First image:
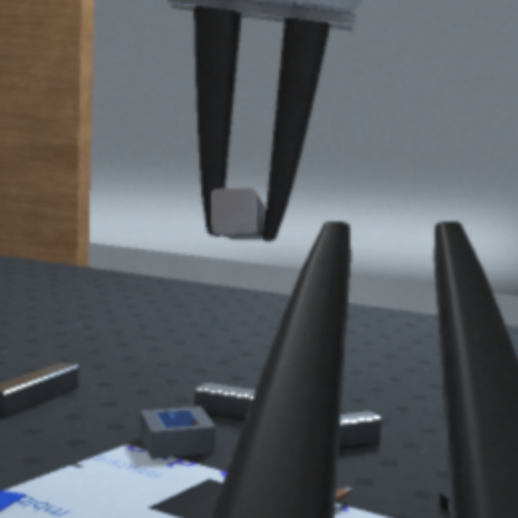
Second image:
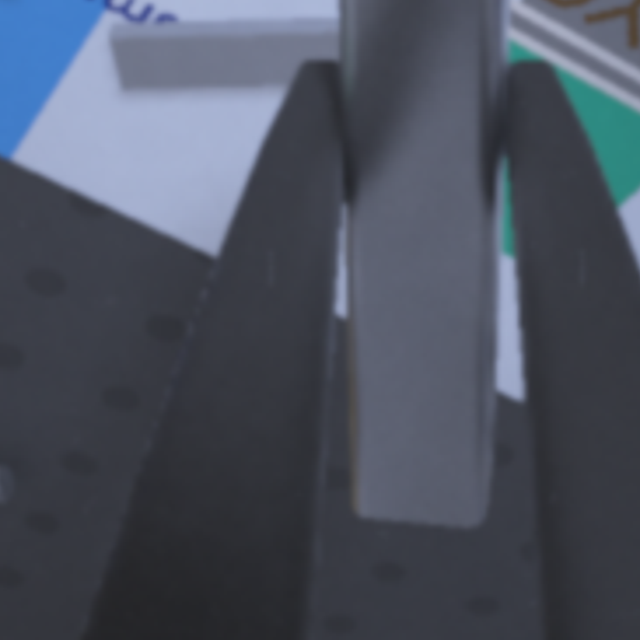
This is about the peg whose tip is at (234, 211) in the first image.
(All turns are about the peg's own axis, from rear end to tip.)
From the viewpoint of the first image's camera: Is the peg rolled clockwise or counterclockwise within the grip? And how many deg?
Counterclockwise, 7 degrees
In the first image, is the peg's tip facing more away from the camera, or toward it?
Toward
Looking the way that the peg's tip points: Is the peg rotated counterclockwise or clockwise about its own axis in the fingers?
Clockwise
